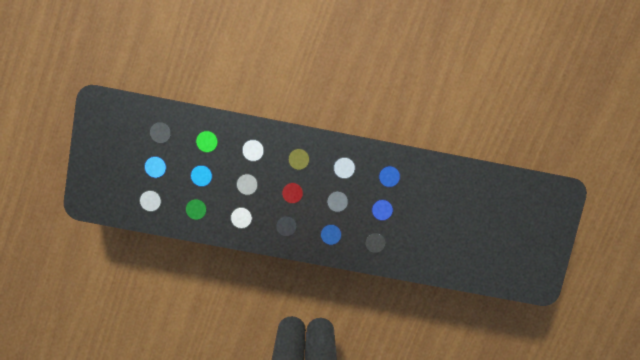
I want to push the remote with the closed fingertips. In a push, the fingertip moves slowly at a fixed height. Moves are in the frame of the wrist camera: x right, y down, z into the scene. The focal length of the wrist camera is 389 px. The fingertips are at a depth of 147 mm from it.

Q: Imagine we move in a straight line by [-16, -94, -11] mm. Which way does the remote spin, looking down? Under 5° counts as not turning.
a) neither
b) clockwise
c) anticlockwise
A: b
